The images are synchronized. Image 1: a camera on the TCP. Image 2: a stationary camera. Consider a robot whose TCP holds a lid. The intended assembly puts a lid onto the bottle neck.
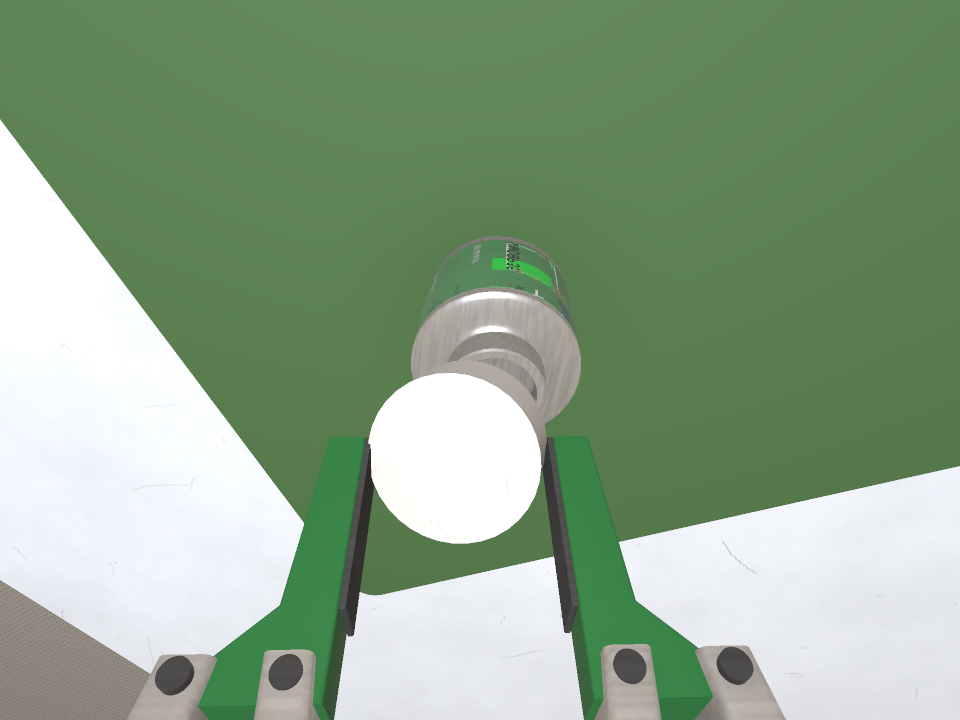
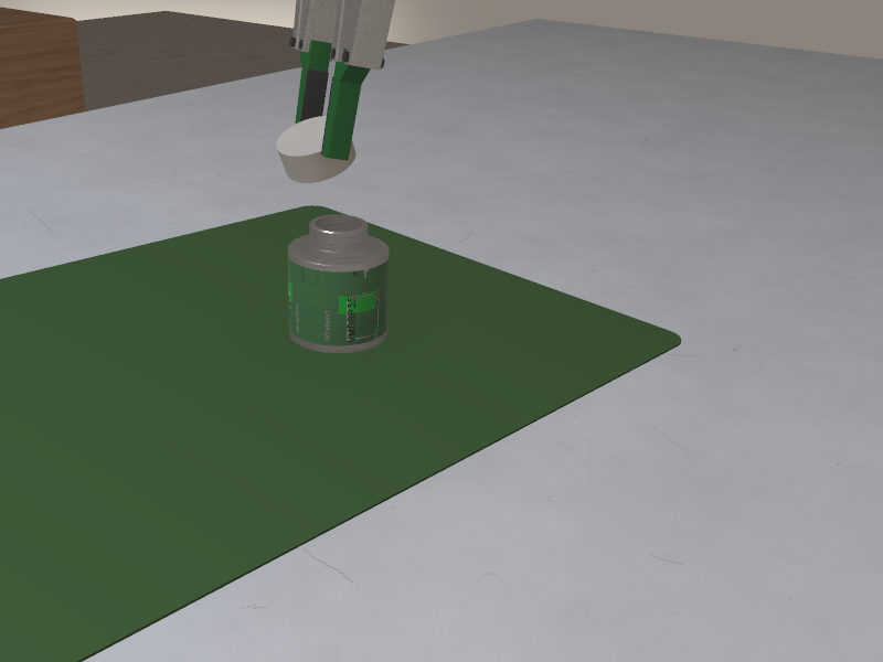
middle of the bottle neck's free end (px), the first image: (494, 394)
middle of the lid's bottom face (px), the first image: (467, 437)
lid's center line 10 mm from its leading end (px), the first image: (457, 452)
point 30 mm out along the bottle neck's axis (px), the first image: (491, 468)
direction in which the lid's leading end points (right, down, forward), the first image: [0.18, -0.16, 0.97]
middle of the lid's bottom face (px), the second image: (321, 162)
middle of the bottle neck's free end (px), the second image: (338, 223)
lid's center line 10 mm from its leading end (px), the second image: (314, 144)
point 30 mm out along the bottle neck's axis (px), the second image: (339, 163)
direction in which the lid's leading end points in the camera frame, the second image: [0.22, 0.74, 0.64]
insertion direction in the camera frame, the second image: [-0.05, 0.91, 0.41]
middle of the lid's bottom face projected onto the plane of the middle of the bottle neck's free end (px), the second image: (321, 228)
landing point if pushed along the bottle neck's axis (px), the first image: (475, 360)

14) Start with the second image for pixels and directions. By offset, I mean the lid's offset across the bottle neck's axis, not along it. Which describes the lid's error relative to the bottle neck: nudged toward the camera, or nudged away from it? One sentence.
It's nudged toward the camera.

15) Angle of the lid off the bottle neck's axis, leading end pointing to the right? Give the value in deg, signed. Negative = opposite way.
17.0

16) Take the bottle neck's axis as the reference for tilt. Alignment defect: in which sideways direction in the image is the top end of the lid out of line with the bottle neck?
Left

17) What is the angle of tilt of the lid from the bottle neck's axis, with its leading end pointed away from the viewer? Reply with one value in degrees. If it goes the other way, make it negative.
15.4

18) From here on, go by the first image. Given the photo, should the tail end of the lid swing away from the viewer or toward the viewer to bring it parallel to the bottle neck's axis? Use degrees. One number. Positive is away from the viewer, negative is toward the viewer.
20.9

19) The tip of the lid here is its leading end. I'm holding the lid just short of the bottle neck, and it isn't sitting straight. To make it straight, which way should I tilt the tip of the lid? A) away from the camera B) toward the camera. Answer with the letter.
B
